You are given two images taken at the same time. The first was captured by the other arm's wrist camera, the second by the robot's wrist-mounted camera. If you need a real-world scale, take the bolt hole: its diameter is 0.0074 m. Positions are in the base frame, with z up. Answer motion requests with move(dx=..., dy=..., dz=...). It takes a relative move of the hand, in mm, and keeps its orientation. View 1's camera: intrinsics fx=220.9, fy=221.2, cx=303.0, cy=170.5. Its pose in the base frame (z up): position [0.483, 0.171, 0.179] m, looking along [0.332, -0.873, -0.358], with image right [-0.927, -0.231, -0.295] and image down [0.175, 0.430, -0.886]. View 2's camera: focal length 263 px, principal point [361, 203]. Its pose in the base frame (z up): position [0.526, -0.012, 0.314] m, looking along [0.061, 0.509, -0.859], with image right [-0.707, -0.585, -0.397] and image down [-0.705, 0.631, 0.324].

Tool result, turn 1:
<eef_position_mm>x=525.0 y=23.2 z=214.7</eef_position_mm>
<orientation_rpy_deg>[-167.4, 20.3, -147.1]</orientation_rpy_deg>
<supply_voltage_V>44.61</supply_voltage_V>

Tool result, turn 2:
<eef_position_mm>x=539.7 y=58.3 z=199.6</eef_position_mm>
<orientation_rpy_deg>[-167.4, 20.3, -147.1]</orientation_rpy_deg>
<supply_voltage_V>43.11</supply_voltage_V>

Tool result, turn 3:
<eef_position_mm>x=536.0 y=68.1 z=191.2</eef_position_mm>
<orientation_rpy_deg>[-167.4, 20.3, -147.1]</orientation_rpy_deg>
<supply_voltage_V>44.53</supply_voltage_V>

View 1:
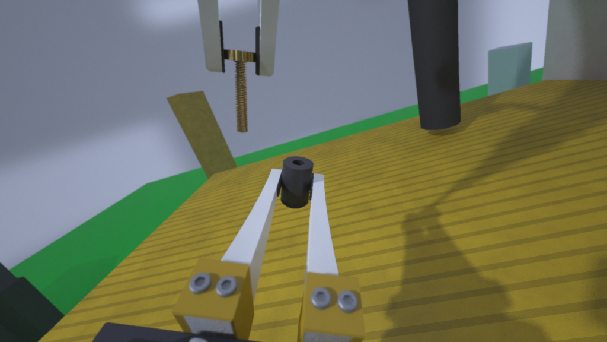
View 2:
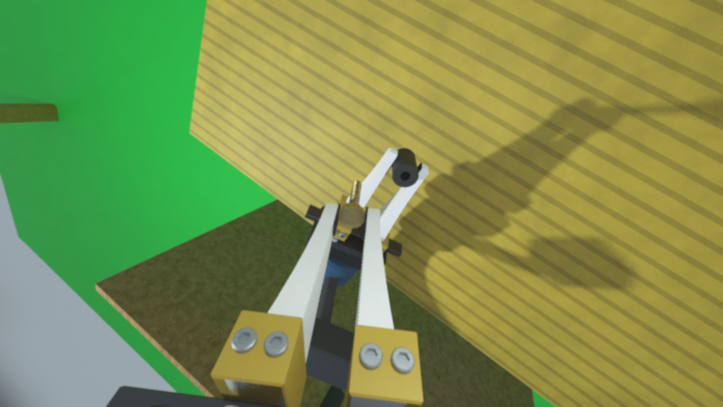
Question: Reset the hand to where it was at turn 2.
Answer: move(dx=3.7, dy=-9.8, dz=8.4)
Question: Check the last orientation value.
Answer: [-167.4, 20.3, -147.1]
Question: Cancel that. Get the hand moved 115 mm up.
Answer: move(dx=0.0, dy=0.0, dz=115.0)
